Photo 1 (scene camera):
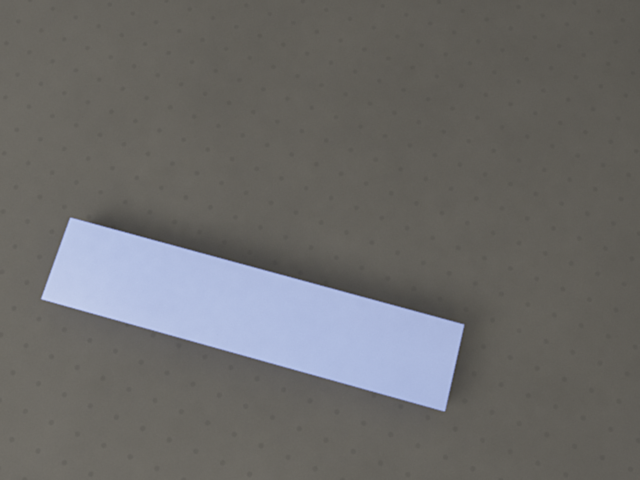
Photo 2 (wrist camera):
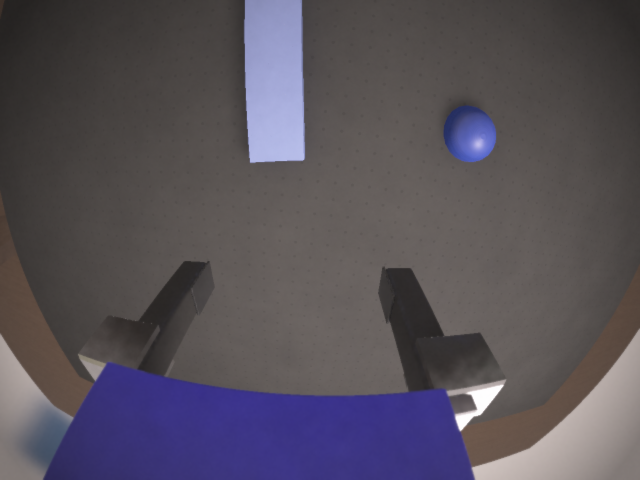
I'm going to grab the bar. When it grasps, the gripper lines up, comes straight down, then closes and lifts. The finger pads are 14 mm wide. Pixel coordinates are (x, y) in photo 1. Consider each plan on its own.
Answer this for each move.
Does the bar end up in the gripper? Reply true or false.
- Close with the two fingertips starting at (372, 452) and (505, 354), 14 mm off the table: false
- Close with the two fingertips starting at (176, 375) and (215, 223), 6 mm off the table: true
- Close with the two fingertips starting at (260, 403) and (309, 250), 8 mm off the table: true
